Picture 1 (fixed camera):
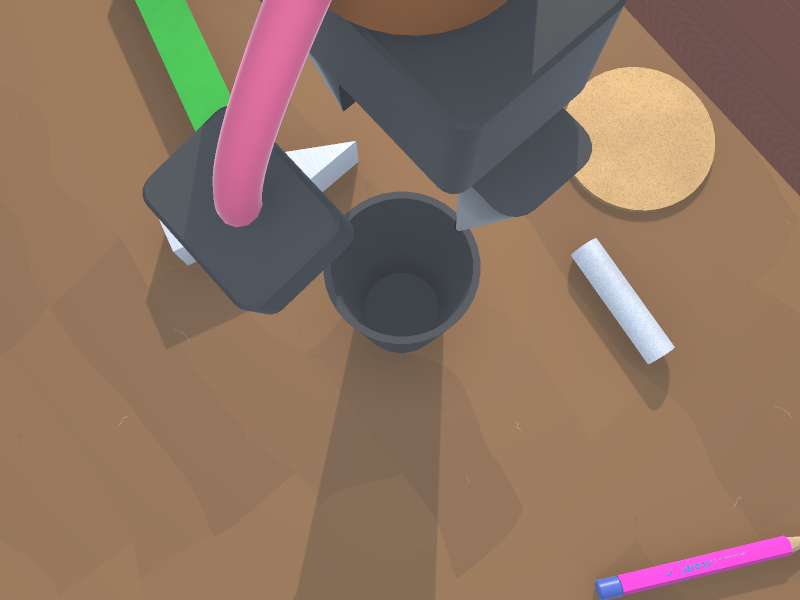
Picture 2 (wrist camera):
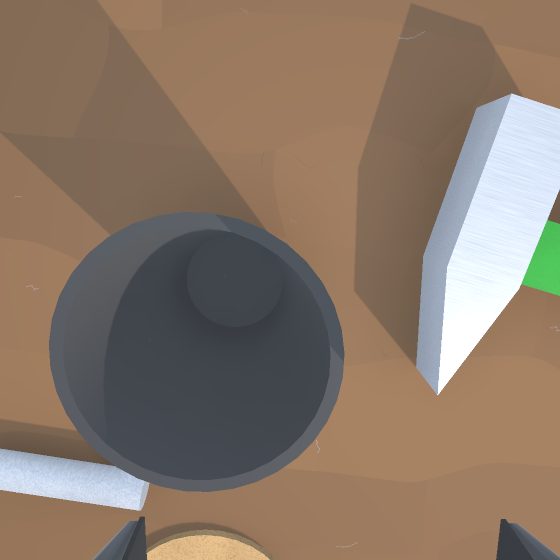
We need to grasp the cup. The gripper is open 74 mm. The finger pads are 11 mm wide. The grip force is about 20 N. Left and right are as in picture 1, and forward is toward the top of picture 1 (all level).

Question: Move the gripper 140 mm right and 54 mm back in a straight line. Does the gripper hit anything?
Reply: No.
